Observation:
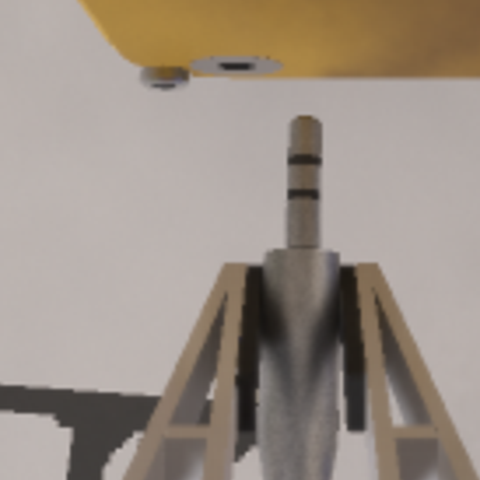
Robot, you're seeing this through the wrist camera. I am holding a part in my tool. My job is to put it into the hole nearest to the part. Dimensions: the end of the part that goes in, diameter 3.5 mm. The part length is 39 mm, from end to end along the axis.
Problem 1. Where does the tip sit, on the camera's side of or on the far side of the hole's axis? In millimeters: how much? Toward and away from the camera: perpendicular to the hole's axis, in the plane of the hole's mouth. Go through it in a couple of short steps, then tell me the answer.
Tip at (305, 118), hole at (236, 65)
Gap along the axis ≈ 5.9 mm
Pushed straight in, it lands at (305, 64)
Its miss has a component of 1.8 px towards the camera
Scale that way ≈ 2.04 px/mm
Offset = 1.8 / 2.04 = 0.9 mm
So: camera's side, 0.9 mm
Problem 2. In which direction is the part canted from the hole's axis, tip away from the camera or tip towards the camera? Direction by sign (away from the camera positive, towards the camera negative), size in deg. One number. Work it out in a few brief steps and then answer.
If it were straight, the part would be seen about 80° from end-on
It's seen about 76° from end-on
Its back end leans 80 - 76 = 4° towards the camera, so its tip points away from the camera
So: 4
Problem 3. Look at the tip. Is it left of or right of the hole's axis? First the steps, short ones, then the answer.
Tip at (305, 118), hole at (236, 65)
Gap along the axis ≈ 5.9 mm
Pushed straight in, it lands at (305, 64)
Its miss has a component of 68.8 px right
Scale that way ≈ 9.31 px/mm
Offset = 68.8 / 9.31 = 7.4 mm
So: right
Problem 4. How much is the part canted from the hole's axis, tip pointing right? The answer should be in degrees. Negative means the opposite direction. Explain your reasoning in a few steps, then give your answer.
Tip at (305, 118)
30 mm back along its center line: (298, 423)
If it were straight, that would be at (305, 422)
The difference has a component of 8.3 px left
At about 10.31 px/mm, that's 8.3 / 10.31 = 0.8 mm
Its back end leans asin(0.8 / 30) = 2° that way, so its tip points right
So: 2
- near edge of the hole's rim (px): (236, 61)
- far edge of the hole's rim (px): (237, 70)
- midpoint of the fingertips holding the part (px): (301, 287)
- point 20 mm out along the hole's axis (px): (233, 256)
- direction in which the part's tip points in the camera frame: [0.02, -0.94, 0.35]
